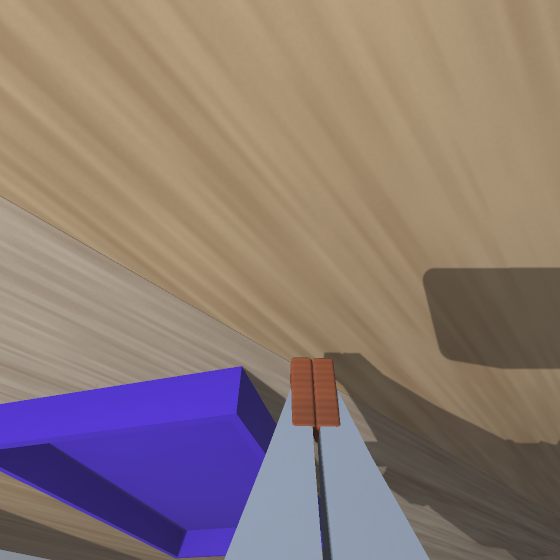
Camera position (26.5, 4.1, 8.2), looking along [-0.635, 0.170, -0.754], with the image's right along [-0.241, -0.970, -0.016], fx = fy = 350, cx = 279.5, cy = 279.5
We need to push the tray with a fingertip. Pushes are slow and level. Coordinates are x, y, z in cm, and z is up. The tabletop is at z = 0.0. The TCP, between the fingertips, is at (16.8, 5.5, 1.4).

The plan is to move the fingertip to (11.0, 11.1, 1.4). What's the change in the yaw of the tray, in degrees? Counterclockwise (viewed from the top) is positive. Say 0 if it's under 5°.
14

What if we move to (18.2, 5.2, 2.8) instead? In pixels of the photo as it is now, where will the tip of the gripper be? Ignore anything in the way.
(315, 379)

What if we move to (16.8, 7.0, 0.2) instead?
(268, 343)

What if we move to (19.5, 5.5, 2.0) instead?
(293, 327)

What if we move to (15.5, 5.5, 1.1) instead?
(317, 381)

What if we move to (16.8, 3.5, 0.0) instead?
(366, 327)
